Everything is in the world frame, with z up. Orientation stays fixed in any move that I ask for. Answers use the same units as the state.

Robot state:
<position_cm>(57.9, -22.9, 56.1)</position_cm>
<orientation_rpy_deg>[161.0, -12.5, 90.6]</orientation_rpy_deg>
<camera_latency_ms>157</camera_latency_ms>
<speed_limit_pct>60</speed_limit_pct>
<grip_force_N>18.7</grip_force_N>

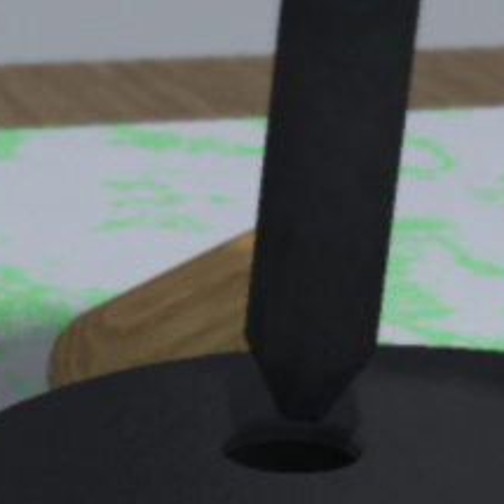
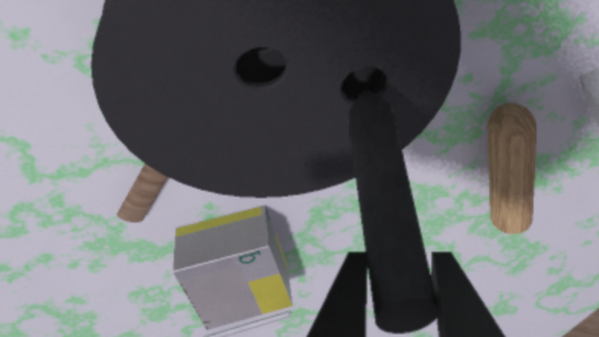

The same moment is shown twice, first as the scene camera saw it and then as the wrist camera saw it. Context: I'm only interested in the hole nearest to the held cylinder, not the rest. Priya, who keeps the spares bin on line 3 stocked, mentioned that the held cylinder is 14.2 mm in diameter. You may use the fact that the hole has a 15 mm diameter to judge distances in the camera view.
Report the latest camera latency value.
157 ms
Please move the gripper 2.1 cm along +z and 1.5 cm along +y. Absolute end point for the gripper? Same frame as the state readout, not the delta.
(57.9, -21.4, 58.2)
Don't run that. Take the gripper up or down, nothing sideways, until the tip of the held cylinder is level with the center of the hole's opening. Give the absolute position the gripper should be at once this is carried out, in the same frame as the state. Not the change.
(57.9, -22.9, 55.8)
